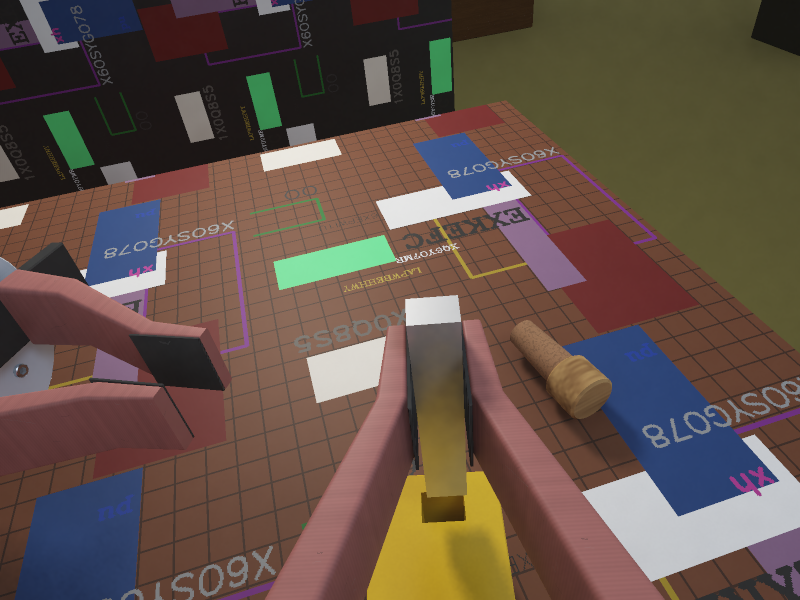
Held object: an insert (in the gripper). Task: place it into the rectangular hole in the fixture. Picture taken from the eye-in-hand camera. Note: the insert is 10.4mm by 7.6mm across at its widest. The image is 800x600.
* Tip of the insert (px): [446, 483]

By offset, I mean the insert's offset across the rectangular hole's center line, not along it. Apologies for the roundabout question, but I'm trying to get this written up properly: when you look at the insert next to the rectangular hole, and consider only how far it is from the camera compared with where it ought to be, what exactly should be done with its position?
Move it closer to the camera
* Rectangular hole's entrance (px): [442, 506]
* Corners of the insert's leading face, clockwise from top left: [425, 471], [464, 469], [467, 495], [427, 497]

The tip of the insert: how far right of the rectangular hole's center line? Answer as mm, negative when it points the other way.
1.3
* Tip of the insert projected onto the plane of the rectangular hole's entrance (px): [447, 500]
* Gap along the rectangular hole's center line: 9.0 mm

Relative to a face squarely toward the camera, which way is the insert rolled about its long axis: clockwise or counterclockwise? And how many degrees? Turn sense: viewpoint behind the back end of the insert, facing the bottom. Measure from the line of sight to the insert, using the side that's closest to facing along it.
0 degrees

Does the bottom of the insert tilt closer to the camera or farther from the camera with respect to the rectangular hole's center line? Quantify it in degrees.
0 degrees

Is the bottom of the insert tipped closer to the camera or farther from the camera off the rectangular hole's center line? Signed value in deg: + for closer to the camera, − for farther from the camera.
0
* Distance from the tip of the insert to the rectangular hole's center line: 2.0 mm
